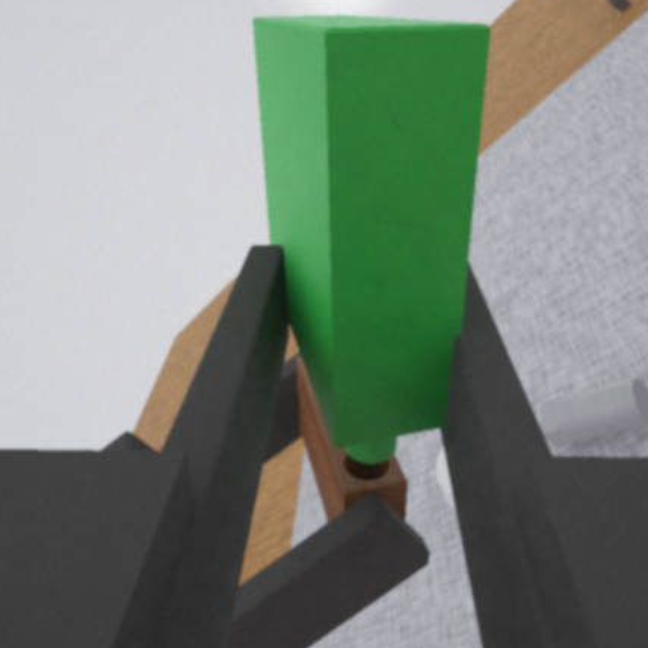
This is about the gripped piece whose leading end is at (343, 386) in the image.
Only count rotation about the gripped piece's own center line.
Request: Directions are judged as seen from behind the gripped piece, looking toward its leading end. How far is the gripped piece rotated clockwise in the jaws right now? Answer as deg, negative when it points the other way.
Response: -16

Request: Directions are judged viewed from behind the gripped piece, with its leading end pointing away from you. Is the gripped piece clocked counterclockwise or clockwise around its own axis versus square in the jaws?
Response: Counterclockwise

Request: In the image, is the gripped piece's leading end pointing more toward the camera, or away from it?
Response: Away

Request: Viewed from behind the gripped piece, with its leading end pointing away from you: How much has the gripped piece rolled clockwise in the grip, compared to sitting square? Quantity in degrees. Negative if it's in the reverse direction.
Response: -16
